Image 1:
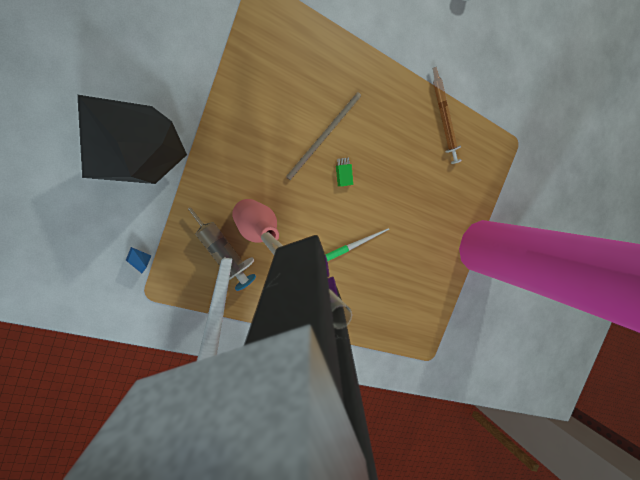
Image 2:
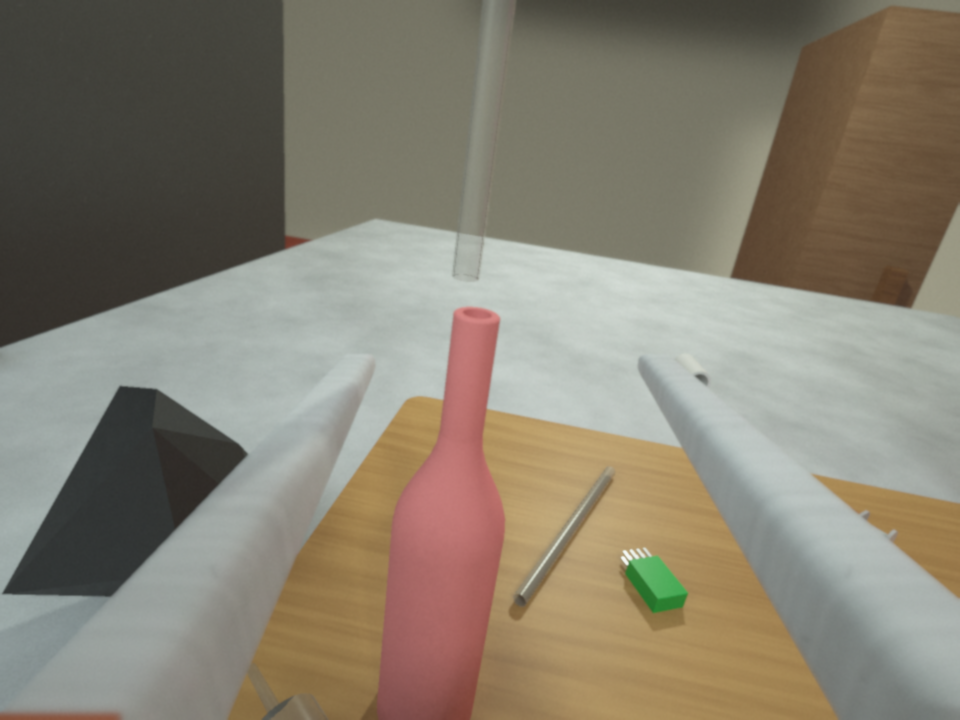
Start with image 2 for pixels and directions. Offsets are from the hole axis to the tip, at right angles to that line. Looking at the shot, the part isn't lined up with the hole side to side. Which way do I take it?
Right
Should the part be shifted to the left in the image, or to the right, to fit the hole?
It should be shifted to the right.
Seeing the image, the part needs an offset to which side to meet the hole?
The right
